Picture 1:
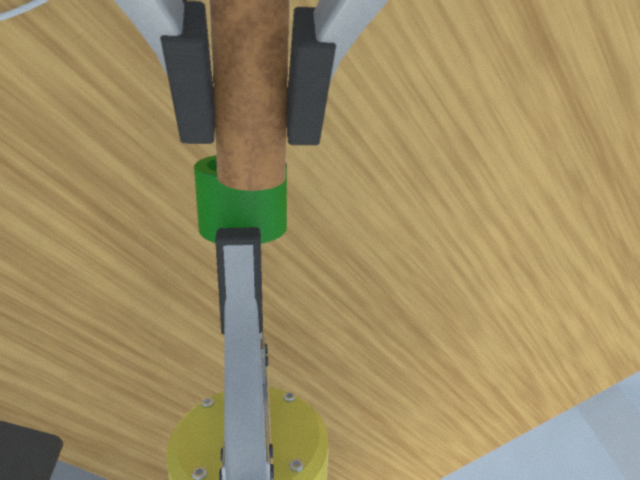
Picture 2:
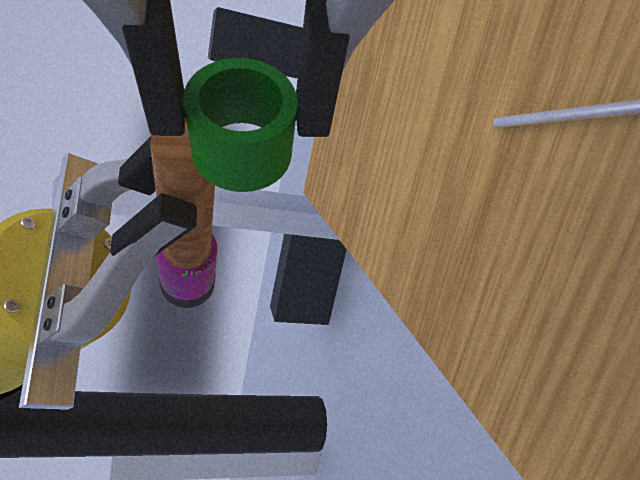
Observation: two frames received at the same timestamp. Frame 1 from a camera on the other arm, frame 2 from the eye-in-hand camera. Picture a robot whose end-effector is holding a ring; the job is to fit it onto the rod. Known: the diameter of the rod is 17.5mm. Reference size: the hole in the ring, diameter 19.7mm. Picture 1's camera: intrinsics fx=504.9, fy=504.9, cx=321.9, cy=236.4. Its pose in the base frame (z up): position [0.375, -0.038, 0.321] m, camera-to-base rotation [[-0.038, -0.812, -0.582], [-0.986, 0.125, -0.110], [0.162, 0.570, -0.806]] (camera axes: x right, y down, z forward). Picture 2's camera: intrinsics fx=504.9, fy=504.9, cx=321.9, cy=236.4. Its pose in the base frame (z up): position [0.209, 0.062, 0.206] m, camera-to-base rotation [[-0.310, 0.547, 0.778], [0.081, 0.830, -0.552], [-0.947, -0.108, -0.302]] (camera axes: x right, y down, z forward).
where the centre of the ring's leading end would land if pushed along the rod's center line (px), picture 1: (240, 156)

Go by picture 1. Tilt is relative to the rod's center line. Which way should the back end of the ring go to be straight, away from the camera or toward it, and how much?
Away from the camera, 6 degrees.
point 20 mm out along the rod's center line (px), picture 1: (252, 243)
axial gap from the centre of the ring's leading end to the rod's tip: 2.3 mm
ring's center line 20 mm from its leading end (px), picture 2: (241, 98)

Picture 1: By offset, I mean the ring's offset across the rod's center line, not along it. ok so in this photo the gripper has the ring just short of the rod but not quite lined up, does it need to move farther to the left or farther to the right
farther to the right
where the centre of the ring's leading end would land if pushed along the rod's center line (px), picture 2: (241, 156)
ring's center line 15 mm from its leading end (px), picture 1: (242, 212)
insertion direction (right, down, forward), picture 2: [-0.22, 0.46, 0.86]
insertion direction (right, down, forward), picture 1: [0.06, -0.87, -0.48]
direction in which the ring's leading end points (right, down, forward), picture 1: [0.03, -0.92, -0.40]
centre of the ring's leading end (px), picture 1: (240, 163)
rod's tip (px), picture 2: (184, 143)

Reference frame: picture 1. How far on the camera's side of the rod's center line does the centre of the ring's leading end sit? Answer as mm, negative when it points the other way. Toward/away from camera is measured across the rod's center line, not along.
-15.2
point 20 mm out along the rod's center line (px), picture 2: (183, 91)
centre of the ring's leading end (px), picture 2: (242, 151)
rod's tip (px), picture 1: (251, 176)

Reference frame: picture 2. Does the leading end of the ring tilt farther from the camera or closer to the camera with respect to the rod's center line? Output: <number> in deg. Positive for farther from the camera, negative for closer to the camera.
-1

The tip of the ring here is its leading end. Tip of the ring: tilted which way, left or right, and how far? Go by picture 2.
6° to the right

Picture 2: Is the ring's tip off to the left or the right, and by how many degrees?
The right, 6°
